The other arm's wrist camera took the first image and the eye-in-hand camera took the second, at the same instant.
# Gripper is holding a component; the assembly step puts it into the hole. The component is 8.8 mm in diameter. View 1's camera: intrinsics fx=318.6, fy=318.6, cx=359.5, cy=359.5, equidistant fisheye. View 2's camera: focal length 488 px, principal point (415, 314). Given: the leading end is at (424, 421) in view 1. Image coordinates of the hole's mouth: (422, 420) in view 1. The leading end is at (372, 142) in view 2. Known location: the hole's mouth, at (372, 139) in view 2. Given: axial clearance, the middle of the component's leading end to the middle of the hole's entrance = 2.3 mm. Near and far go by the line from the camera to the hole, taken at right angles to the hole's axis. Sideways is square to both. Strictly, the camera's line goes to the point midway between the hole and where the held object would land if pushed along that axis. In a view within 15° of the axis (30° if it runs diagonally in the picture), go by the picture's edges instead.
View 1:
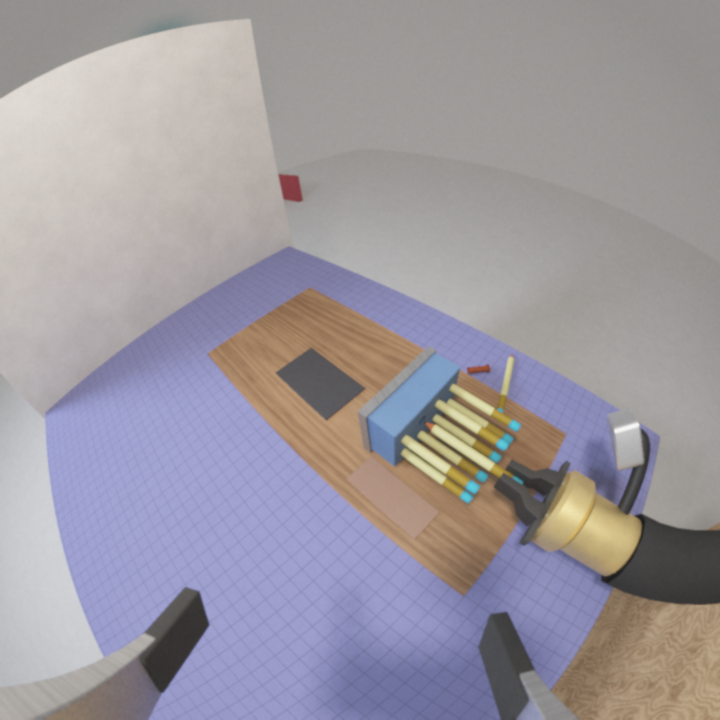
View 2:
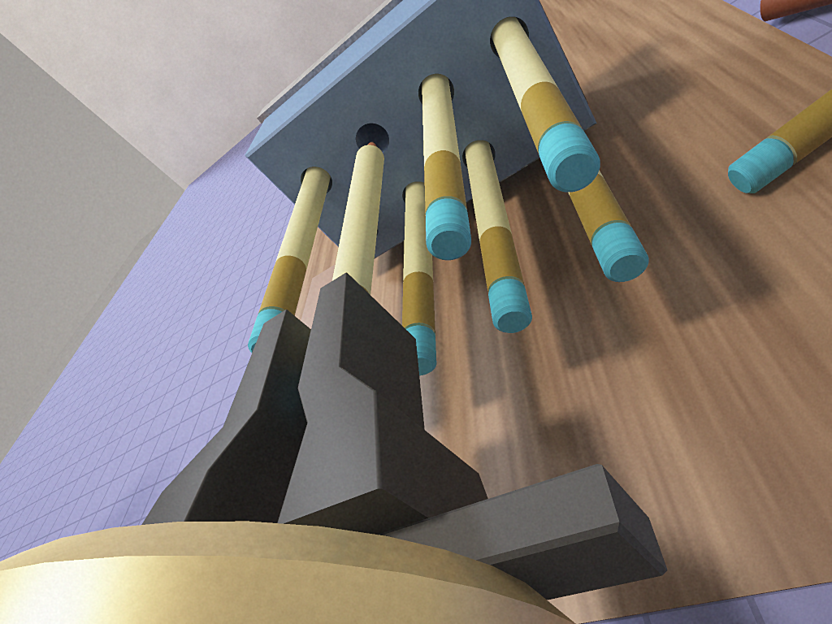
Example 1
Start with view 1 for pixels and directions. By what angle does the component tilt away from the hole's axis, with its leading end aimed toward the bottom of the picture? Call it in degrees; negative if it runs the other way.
0
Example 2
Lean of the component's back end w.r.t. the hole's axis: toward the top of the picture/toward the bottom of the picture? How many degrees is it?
0°
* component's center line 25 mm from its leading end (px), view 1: (445, 436)
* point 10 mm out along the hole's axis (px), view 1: (430, 426)
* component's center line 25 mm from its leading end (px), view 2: (367, 179)
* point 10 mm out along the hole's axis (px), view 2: (370, 153)
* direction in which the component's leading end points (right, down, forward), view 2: [0.00, -0.69, 0.72]
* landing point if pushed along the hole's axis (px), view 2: (373, 139)
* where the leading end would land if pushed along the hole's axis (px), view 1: (422, 420)
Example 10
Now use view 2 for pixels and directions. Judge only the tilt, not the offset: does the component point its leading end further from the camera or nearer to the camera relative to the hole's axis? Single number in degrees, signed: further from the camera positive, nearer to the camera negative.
0
